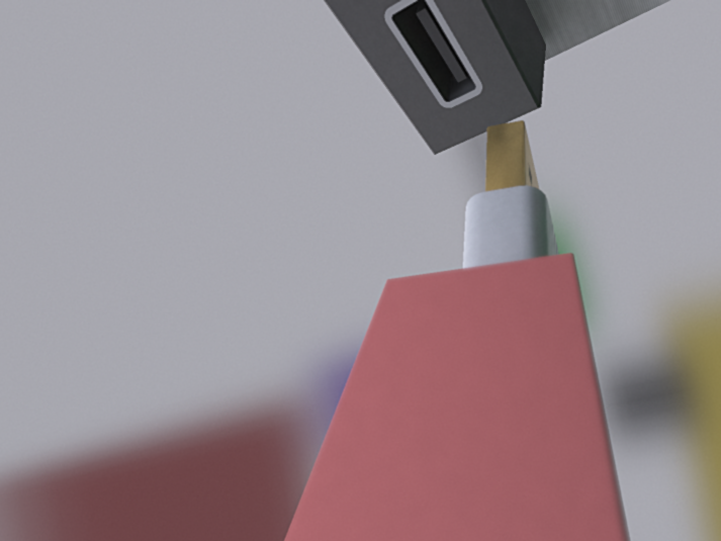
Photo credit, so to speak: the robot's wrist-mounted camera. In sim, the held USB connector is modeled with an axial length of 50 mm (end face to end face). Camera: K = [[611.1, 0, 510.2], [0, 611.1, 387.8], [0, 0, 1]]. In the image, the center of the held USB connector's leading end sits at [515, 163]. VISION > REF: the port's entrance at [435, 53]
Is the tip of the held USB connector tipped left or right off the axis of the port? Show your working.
Tip at [515, 163]
10 mm back along its center line: [515, 221]
If it were straight, that would be at [509, 218]
The difference has a component of 7.0 px right
At about 8.57 px/mm, that's 7.0 / 8.57 = 0.8 mm
Its rear end leans asin(0.8 / 10) = 5° that way, so its tip points left
Answer: left
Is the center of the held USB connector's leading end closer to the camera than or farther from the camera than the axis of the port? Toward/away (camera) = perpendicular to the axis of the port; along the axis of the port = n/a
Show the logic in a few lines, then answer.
Tip at [515, 163], port at [435, 53]
Gap along the axis ≈ 11.7 mm
Pushed straight in, it lands at [521, 108]
Its miss has a component of 32.7 px farther from the camera
Scale that way ≈ 7.26 px/mm
Offset = 32.7 / 7.26 = 4.5 mm
Answer: farther
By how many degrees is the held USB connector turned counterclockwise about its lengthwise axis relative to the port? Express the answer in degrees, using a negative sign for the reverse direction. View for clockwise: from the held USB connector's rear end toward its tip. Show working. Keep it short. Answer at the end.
Across its tip, its midline runs from [498, 166] to [533, 160]
Matched to the port, that would run from [499, 169] to [531, 156]
So it's rolled about 16° clockwise
Answer: -16
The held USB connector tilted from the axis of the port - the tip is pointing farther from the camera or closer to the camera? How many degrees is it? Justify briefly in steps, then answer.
Tip at [515, 163]
10 mm back along its center line: [515, 221]
If it were straight, that would be at [509, 218]
The difference has a component of 2.7 px farther from the camera
At about 6.67 px/mm, that's 2.7 / 6.67 = 0.4 mm
Its rear end leans asin(0.4 / 10) = 2° that way, so its tip points closer to the camera
Answer: closer, 2 degrees
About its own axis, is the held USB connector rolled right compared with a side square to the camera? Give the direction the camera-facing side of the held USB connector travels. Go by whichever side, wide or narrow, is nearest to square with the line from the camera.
no
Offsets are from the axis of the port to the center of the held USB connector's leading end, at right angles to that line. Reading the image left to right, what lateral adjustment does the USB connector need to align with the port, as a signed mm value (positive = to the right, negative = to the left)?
-12.1 mm
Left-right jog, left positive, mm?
12.1 mm
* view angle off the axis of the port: 30 degrees
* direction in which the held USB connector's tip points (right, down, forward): [0.00, -0.87, 0.50]
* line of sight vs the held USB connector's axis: 40 degrees
